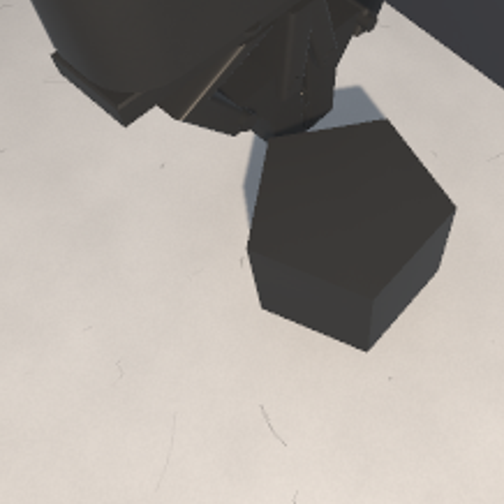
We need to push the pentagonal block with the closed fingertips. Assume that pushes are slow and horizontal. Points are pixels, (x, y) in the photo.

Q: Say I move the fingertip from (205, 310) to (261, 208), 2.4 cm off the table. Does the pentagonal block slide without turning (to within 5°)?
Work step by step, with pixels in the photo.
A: In the photo, it goes mostly up.
The center of mass is at (346, 233). Projected to the push's height, it's at (346, 221).
The push's line passes left of the center of mass.
Pushing up, left of the center of mass, turns it clockwise.
Answer: No.
